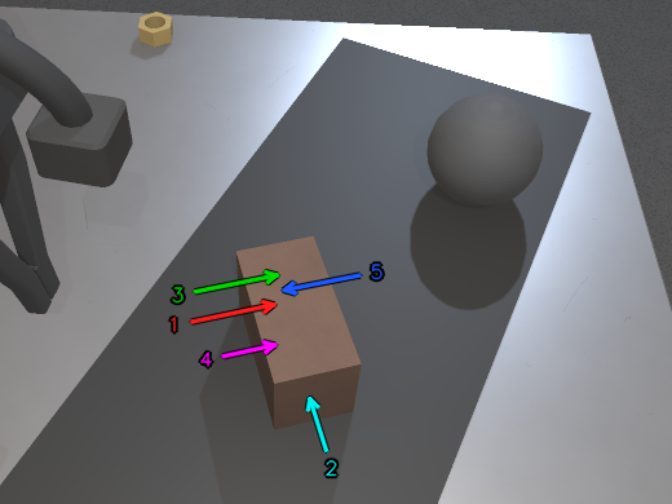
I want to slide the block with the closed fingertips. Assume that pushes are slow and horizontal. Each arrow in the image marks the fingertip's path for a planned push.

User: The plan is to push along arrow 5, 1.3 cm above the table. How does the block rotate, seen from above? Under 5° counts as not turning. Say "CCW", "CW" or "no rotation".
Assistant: CCW
